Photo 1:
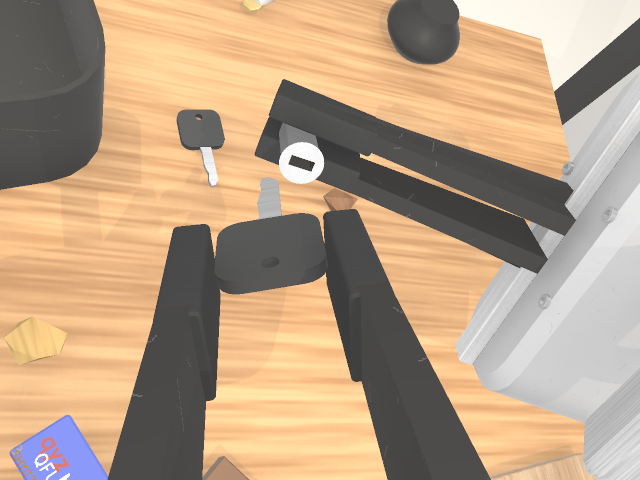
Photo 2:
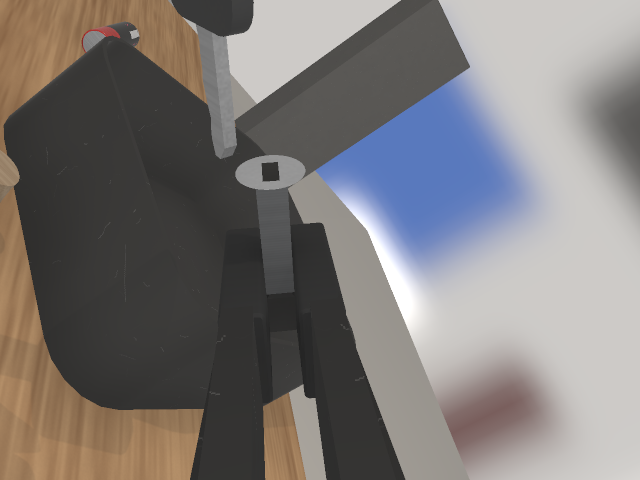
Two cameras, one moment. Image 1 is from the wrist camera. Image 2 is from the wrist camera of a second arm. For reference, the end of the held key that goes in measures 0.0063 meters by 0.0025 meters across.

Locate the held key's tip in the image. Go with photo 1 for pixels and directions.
[266, 181]
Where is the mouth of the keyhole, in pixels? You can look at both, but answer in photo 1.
[301, 163]
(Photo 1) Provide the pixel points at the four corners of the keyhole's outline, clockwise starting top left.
[291, 154], [315, 162], [311, 171], [288, 164]
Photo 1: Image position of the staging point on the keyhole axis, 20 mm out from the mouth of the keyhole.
[307, 198]
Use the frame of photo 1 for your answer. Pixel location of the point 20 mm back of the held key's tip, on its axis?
[268, 217]
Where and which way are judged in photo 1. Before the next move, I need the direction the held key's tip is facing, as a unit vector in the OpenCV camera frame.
[-0.10, -0.52, 0.85]
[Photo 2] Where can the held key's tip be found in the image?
[224, 155]
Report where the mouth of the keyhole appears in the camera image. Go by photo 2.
[270, 171]
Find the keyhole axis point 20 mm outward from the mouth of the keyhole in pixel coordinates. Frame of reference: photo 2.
[261, 58]
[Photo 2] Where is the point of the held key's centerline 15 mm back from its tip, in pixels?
[215, 75]
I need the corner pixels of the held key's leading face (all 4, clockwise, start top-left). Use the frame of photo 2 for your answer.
[215, 155], [227, 151], [232, 155], [220, 159]
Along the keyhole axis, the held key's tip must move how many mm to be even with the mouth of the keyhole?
0.2 mm
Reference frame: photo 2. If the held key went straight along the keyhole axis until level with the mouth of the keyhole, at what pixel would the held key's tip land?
[224, 156]
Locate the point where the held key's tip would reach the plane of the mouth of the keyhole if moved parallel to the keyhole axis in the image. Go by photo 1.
[266, 181]
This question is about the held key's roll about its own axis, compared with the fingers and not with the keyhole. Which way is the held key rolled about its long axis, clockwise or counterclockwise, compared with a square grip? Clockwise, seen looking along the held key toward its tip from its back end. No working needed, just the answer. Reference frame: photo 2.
counterclockwise
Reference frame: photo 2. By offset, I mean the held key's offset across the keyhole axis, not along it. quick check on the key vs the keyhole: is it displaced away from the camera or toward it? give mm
away from the camera, 7.5 mm
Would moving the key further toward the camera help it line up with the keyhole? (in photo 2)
Yes
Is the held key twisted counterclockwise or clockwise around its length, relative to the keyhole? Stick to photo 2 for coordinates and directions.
counterclockwise
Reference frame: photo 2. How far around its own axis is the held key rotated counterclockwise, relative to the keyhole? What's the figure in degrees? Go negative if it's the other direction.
29
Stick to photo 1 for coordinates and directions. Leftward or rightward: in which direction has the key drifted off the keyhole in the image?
Leftward
